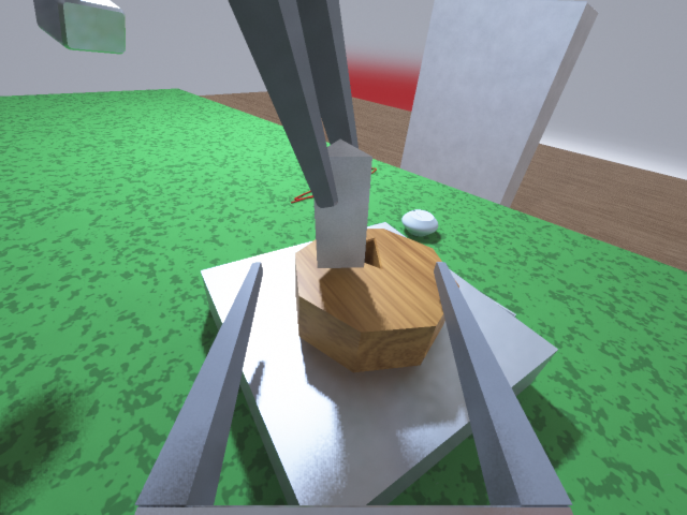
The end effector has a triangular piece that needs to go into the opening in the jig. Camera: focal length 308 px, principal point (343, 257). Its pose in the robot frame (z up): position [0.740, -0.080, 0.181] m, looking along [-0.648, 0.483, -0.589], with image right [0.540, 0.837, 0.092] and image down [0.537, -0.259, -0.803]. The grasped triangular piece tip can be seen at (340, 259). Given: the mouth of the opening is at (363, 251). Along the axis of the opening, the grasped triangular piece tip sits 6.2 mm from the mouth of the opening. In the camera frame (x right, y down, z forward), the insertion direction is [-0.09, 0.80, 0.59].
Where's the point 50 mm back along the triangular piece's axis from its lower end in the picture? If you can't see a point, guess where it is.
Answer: (341, 177)
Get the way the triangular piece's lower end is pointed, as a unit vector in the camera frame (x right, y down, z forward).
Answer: [-0.02, 0.77, 0.63]
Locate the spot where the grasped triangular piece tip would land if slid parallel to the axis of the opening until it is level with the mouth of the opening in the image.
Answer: (339, 267)
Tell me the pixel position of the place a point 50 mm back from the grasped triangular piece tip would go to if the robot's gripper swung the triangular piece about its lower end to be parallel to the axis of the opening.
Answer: (349, 175)
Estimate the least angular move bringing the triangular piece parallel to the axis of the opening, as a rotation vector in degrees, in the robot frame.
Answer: [-5, 0, 0]
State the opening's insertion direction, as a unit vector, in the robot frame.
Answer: [0.00, 0.00, -1.00]
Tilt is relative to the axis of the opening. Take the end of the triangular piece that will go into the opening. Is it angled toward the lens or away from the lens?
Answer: Away from the lens
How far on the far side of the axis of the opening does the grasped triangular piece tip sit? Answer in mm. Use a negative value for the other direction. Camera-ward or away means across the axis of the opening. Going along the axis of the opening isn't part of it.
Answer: -19.6
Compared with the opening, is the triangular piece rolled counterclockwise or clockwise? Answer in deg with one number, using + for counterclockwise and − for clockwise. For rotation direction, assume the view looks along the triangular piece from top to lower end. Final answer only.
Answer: 30
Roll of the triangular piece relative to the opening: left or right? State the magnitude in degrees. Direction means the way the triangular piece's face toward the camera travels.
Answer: Right, 30°
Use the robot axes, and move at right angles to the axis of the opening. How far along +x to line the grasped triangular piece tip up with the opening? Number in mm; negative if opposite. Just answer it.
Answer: -7.1
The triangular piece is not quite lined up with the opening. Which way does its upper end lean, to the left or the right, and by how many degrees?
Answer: To the left, 4°
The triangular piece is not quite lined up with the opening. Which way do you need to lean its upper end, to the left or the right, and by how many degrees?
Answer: To the right, 4°
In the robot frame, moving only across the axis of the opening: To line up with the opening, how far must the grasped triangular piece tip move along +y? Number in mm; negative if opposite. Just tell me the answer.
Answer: 22.4
